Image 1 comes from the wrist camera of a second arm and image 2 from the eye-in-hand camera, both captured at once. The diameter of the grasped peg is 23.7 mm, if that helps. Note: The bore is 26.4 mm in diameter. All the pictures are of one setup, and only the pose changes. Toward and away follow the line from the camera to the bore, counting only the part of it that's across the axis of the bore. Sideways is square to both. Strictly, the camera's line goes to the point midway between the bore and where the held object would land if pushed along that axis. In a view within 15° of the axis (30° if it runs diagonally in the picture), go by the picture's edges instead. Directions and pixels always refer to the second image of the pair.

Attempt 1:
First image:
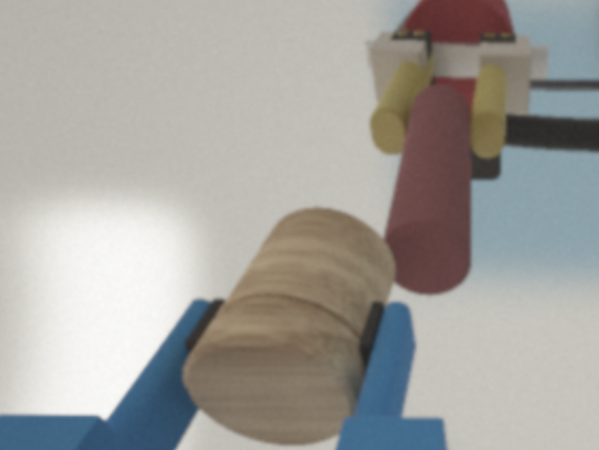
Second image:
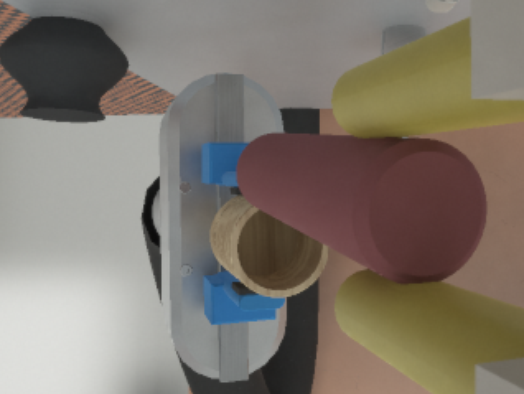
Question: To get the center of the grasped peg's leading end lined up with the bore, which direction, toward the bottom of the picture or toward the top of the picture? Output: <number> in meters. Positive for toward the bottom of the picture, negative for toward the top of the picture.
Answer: 0.0227
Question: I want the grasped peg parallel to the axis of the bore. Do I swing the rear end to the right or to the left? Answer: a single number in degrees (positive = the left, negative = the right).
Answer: 0
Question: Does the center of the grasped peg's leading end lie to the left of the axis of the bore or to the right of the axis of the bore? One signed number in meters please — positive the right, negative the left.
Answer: -0.0025
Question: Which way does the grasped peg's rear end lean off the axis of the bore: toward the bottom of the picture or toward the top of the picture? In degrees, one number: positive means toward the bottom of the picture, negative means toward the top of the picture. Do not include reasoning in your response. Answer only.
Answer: 4

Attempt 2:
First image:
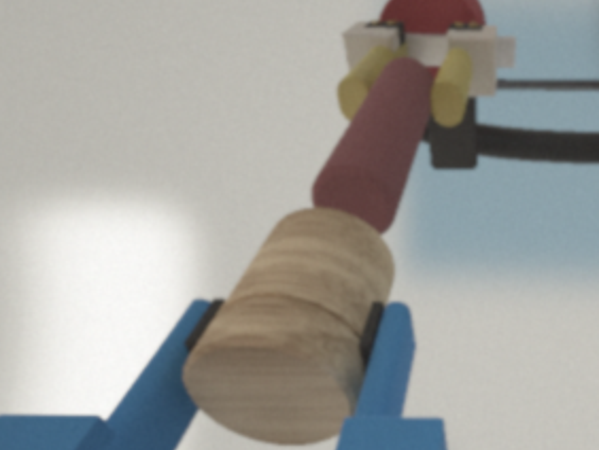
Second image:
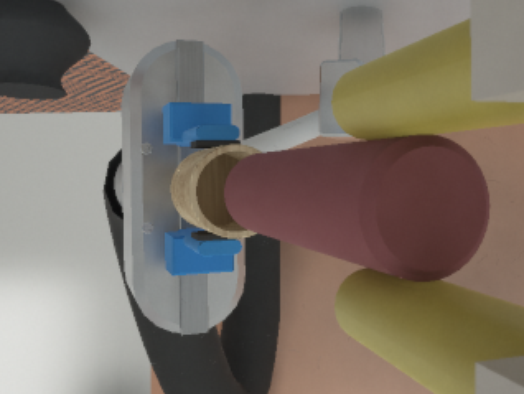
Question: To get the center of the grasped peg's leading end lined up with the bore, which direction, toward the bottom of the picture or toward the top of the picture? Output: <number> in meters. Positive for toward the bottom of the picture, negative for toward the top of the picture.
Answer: 0.0001
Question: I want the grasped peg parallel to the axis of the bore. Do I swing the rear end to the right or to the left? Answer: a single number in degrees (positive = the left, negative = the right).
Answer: 0
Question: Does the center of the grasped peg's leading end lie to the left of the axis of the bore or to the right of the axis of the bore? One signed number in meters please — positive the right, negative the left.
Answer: 0.0025
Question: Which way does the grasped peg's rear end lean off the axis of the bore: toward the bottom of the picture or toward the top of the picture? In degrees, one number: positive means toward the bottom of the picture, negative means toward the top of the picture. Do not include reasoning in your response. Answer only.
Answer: 0

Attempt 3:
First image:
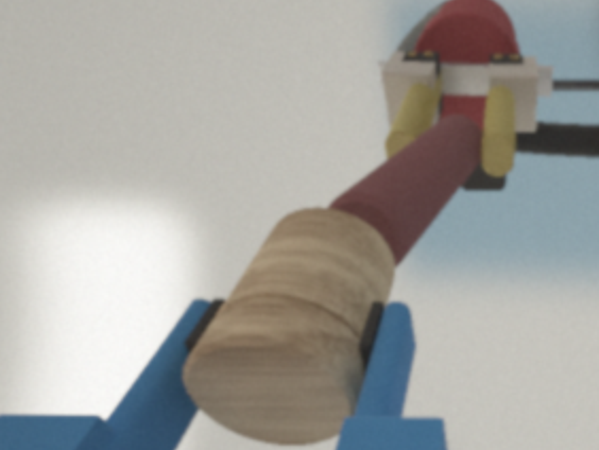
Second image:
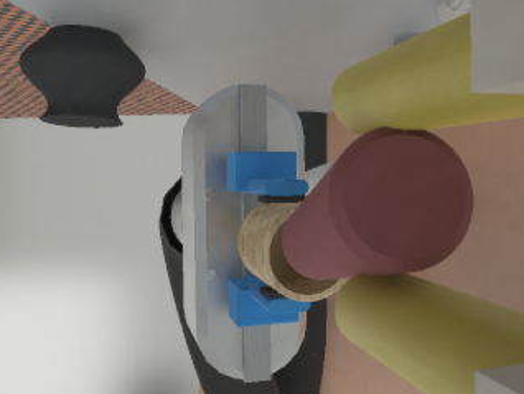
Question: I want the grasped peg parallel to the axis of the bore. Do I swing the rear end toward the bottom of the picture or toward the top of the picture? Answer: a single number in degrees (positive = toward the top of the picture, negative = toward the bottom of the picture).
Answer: -5
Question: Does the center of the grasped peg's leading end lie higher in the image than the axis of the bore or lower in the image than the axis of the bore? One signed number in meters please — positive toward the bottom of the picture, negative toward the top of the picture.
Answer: -0.0048
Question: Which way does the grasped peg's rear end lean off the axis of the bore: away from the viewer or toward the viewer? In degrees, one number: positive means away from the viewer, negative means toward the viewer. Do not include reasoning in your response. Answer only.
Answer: -12

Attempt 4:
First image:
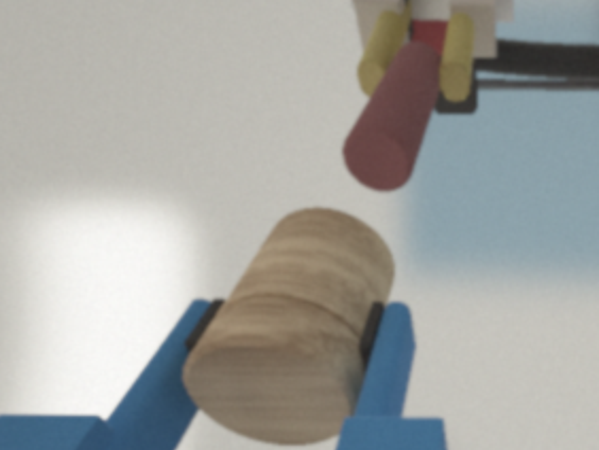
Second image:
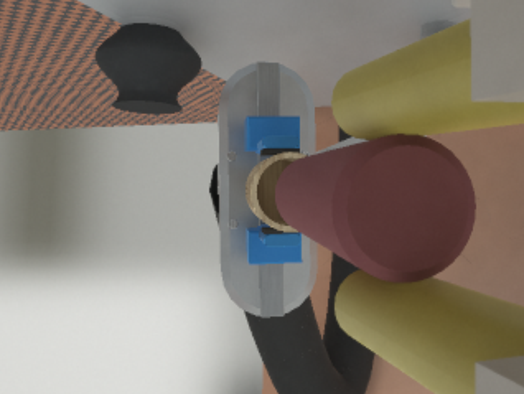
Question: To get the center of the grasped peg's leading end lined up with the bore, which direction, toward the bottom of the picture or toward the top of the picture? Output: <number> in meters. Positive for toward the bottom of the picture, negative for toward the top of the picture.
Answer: 0.0000
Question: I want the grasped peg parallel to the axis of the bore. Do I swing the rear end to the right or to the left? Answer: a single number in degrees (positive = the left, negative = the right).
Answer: 0
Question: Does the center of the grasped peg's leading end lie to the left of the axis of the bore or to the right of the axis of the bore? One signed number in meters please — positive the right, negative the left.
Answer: 0.0004
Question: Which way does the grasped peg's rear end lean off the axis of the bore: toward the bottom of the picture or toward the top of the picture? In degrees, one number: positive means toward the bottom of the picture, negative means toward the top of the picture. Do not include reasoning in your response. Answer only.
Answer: 0

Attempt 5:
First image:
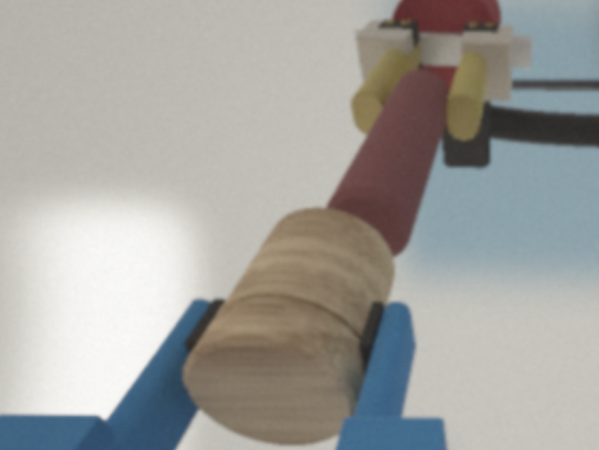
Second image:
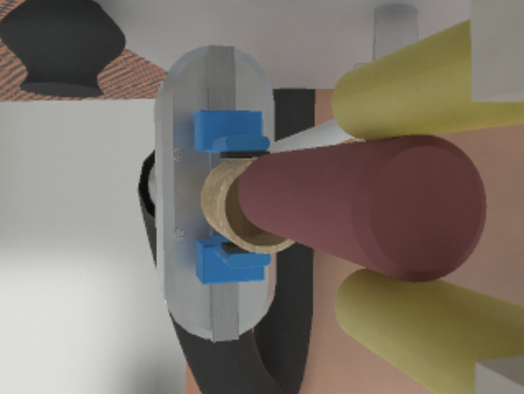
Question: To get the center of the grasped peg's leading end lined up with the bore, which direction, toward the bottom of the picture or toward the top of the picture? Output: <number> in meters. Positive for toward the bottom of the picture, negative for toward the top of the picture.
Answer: 0.0050
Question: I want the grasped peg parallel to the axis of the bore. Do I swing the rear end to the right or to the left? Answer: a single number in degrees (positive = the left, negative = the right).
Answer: 0
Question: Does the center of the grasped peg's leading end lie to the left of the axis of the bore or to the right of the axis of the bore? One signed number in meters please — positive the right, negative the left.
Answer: -0.0002
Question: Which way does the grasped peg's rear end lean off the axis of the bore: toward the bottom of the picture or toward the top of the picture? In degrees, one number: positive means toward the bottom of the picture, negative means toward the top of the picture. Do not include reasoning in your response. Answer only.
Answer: -1

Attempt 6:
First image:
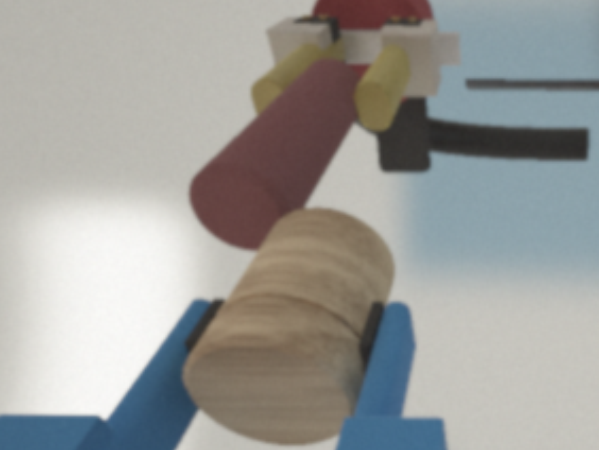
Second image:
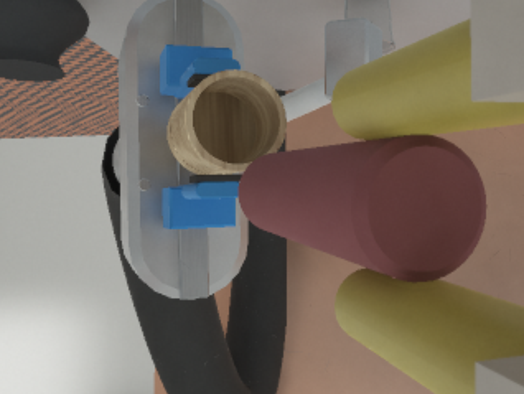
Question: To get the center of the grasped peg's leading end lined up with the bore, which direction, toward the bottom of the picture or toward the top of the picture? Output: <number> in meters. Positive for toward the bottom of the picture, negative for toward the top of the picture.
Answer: -0.0217
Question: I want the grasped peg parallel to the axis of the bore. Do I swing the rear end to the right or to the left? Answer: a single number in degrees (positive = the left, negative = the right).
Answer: -2
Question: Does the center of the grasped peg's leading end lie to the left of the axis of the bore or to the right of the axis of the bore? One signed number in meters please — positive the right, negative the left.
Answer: 0.0109
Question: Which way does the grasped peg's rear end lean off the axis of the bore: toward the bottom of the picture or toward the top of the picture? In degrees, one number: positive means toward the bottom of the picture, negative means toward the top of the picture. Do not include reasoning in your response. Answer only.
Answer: 2
